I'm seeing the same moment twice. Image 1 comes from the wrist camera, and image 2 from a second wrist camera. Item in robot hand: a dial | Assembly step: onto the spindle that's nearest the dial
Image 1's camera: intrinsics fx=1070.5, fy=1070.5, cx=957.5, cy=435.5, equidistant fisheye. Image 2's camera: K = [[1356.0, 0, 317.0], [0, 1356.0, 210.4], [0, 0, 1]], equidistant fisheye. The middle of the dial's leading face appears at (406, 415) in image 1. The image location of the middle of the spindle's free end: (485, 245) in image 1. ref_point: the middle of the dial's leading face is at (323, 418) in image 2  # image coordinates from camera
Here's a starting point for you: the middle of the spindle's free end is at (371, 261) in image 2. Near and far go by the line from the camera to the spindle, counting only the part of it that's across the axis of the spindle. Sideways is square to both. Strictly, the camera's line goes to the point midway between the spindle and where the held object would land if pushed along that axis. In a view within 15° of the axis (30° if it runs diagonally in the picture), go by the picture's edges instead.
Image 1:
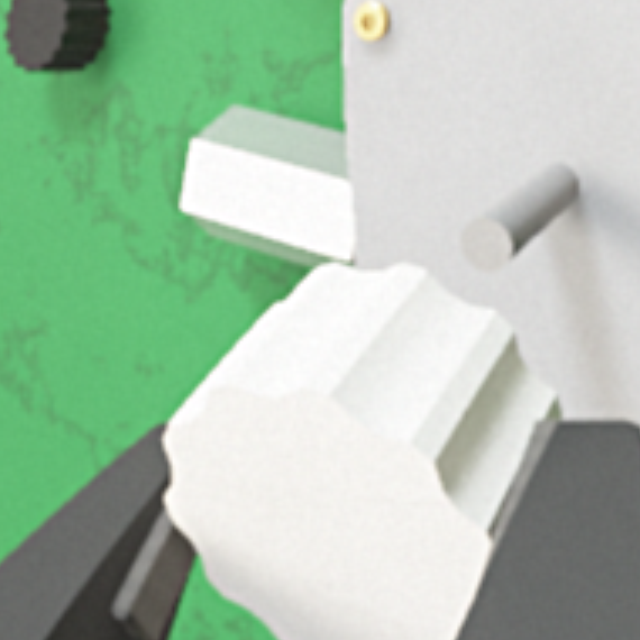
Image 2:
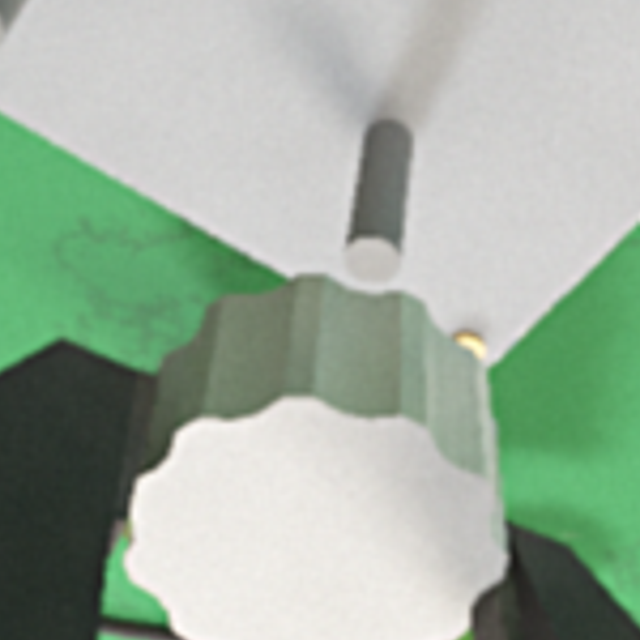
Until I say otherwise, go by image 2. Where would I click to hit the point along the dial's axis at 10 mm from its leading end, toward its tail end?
(317, 492)
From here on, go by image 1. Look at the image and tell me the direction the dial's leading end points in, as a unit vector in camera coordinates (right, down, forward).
[0.01, -0.60, 0.80]
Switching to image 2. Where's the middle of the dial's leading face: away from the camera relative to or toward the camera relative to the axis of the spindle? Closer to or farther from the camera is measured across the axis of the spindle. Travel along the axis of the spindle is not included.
Toward
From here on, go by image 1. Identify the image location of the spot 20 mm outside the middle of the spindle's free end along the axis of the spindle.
(406, 315)
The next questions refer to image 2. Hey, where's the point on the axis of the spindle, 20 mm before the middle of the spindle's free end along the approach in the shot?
(354, 388)
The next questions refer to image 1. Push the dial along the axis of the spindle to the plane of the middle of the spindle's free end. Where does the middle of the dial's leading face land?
(526, 285)
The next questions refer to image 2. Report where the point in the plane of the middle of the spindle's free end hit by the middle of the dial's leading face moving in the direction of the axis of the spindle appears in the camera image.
(356, 213)
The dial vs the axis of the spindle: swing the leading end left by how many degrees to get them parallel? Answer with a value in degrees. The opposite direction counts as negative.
-3
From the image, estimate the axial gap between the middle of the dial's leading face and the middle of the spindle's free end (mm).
31
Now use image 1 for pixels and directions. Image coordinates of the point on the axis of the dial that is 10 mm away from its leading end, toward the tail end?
(359, 487)
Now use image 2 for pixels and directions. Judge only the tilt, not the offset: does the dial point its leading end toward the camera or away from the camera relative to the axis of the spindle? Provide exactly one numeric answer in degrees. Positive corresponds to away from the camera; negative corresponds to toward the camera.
7
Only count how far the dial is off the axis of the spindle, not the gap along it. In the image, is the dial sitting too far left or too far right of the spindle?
Left
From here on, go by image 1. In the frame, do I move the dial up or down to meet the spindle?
up
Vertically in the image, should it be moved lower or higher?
Higher
